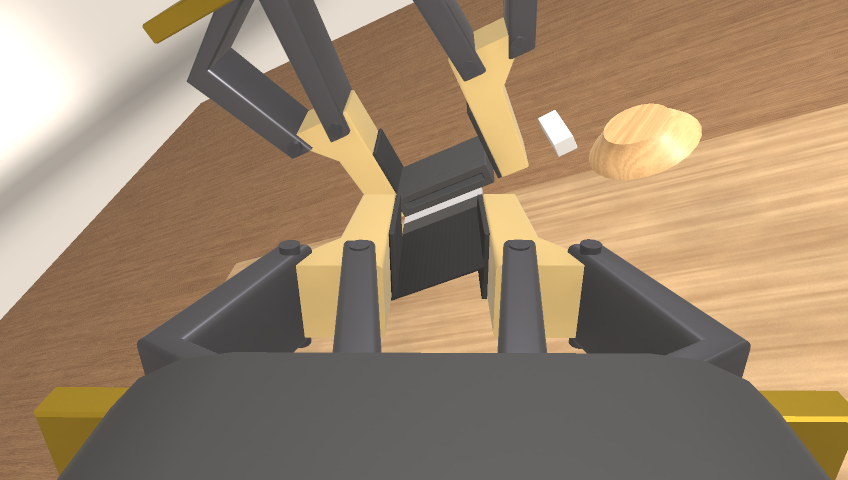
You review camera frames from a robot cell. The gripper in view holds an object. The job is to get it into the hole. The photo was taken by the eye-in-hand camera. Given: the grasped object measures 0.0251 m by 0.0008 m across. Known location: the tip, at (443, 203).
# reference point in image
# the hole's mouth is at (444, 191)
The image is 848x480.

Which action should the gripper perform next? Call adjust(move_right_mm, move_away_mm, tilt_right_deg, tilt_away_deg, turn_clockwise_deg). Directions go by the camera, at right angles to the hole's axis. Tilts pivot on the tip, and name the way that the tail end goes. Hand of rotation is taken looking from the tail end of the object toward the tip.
adjust(0.0, 1.1, 0, 0, 0)
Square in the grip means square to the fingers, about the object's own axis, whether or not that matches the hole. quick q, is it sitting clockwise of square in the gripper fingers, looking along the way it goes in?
no
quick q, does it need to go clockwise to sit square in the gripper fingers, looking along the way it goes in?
yes
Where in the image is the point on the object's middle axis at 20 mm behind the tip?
(440, 240)
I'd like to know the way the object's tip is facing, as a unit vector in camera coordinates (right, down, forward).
[0.07, -0.55, 0.83]
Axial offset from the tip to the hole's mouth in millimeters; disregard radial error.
9.8 mm
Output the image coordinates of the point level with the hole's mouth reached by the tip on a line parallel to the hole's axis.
(444, 188)
